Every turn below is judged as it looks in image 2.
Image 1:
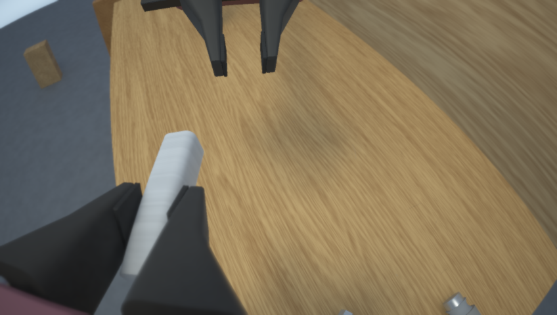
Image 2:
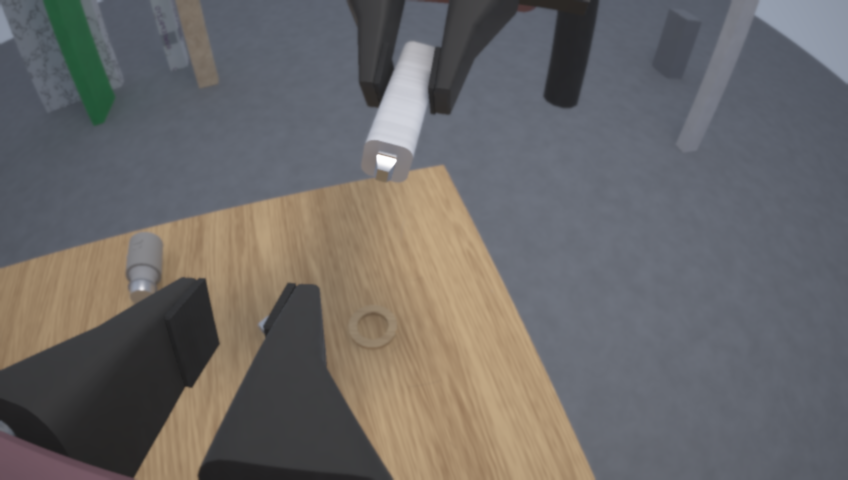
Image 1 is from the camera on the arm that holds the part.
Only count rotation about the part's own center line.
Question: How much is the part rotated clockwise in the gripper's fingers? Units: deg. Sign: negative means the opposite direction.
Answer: 12
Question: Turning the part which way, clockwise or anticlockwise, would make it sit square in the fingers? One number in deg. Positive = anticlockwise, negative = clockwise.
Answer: 12
